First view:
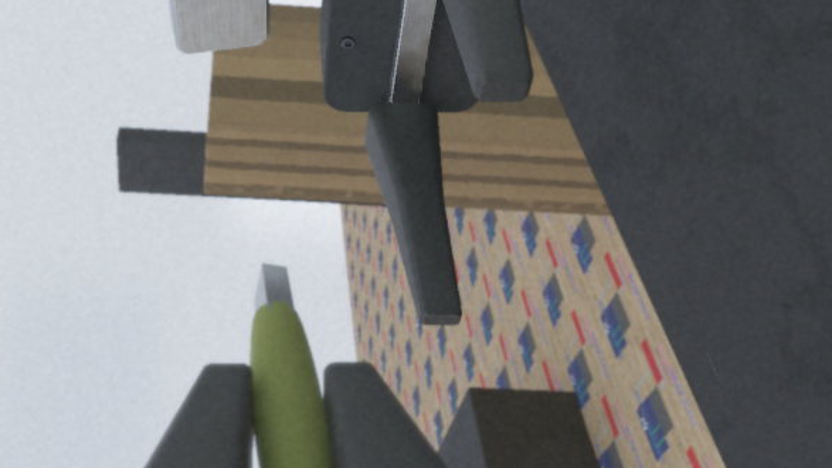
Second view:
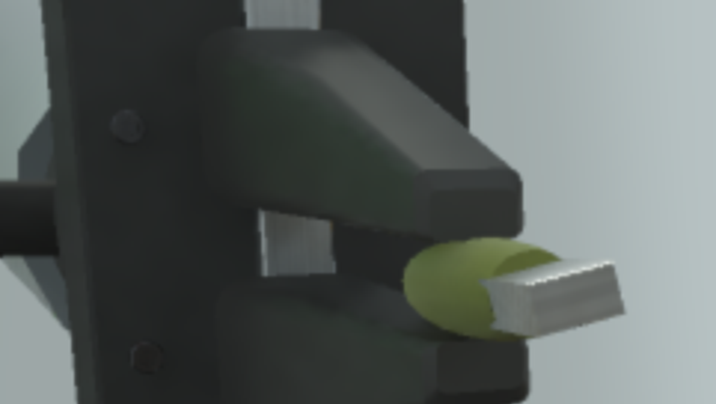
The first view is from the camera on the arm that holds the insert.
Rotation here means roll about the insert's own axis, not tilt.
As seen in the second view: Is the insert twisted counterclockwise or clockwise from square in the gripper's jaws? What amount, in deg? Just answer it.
11.7° counterclockwise

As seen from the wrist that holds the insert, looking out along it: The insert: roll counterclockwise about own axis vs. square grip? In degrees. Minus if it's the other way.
-11.7

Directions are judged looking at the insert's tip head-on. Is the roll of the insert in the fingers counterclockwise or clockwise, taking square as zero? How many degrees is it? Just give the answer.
11.7° counterclockwise

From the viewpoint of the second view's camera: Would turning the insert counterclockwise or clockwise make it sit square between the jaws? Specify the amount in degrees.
11.7° clockwise
